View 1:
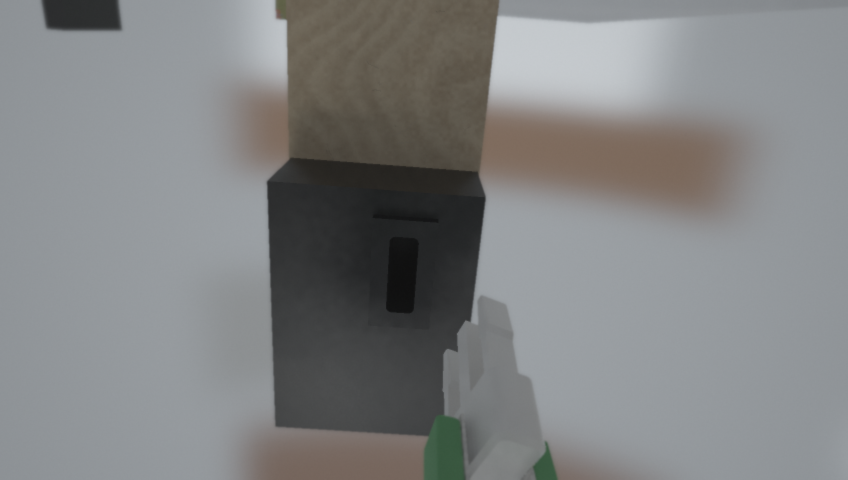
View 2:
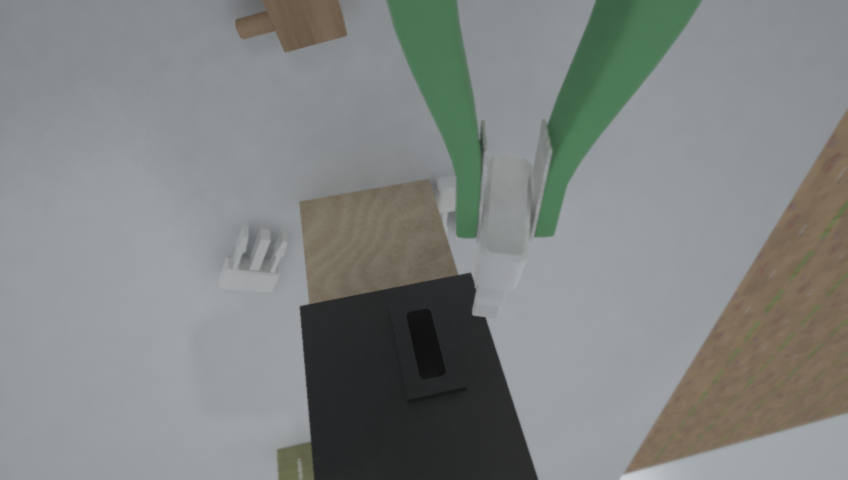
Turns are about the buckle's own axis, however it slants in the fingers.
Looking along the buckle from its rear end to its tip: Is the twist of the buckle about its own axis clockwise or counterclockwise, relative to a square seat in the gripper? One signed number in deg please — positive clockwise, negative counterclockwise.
8
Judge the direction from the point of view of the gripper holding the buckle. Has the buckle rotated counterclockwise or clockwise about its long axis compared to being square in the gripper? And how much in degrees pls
clockwise, 8 degrees
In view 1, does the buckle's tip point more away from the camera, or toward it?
away
